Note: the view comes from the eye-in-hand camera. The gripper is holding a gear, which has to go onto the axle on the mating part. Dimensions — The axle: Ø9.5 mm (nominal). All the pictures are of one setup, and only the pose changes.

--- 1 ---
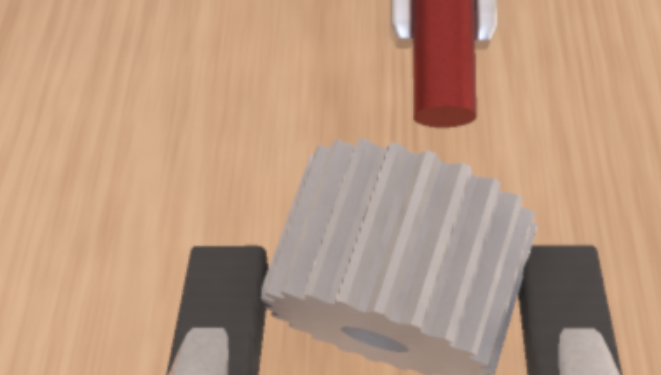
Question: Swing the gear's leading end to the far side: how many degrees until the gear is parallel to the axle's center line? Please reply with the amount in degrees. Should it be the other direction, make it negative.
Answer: -5.2
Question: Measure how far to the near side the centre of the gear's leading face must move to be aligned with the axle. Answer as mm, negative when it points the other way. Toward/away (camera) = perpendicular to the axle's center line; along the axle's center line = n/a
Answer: -1.5
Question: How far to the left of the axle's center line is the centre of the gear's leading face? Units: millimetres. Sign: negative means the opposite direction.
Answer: 3.5
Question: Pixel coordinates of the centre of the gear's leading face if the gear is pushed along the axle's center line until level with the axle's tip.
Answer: (420, 114)

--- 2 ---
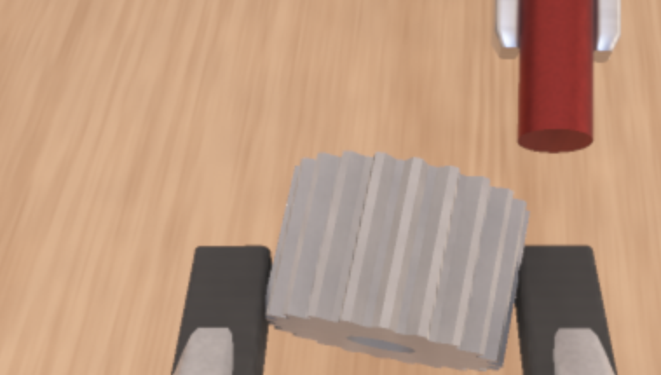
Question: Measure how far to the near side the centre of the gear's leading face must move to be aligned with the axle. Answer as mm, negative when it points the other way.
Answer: 16.4
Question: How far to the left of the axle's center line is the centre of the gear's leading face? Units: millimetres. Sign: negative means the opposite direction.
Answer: 19.0
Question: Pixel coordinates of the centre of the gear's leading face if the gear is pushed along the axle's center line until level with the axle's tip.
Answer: (411, 176)

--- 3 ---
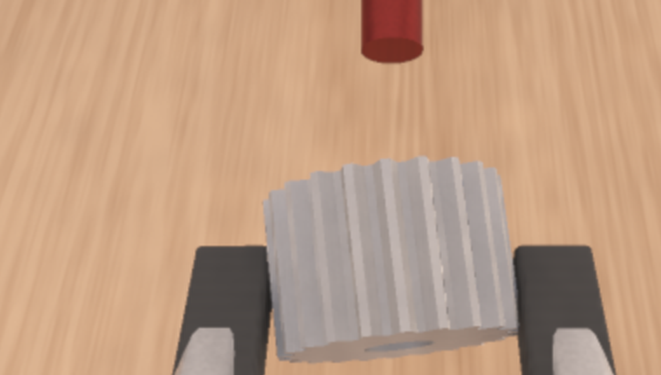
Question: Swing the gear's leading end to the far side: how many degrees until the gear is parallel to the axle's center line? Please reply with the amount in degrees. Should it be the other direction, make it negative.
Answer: 1.9
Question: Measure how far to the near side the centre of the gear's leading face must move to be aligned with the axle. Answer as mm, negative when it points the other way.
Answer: -1.5
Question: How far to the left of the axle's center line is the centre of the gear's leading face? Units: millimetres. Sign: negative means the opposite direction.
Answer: 1.7
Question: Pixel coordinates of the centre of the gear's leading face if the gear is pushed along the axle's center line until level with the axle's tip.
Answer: (380, 46)

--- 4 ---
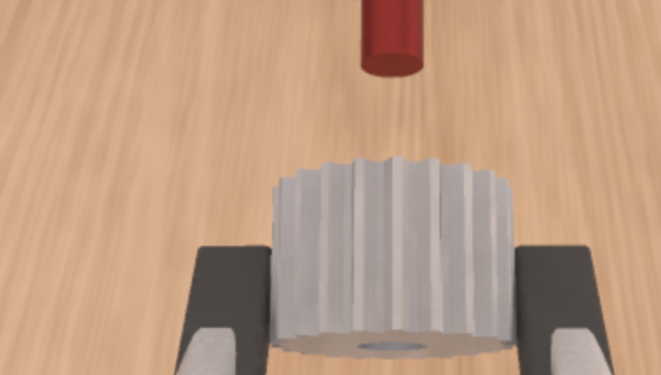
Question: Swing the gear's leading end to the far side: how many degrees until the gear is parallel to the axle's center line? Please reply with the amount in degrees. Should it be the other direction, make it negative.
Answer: 0.0
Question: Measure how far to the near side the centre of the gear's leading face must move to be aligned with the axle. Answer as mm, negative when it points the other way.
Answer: 0.0
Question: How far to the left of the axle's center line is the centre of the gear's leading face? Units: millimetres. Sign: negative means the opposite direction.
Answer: 0.0
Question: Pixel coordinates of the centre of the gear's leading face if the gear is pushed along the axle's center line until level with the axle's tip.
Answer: (392, 65)

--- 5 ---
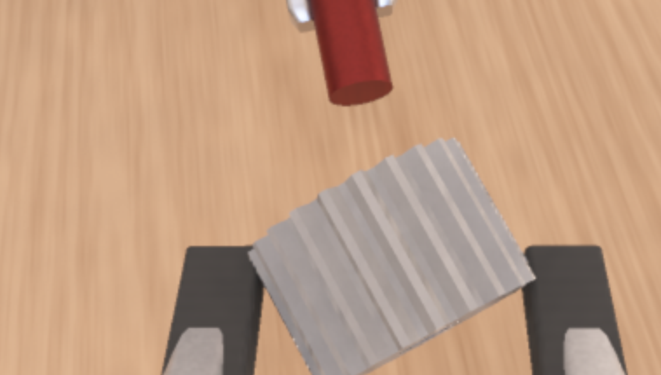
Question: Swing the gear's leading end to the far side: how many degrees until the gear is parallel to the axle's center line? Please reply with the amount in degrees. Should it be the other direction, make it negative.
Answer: 3.1
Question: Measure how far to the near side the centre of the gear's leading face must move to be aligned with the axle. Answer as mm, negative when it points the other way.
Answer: 2.0
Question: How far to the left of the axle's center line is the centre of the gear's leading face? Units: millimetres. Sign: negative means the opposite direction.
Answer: 4.0
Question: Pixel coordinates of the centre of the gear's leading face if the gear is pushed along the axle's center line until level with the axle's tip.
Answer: (335, 103)

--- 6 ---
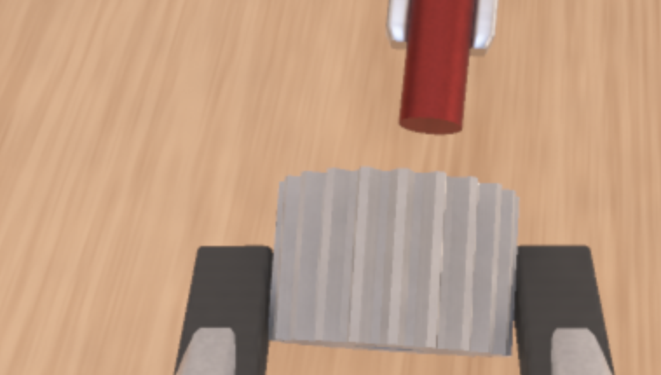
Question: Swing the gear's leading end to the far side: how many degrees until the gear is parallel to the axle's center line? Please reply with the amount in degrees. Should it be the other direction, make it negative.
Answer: 0.2
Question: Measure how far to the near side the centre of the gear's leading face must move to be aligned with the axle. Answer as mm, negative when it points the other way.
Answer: -2.3
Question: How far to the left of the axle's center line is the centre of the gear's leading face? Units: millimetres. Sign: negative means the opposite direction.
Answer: 3.6
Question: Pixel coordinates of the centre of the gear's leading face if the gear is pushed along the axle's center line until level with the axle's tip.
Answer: (406, 119)
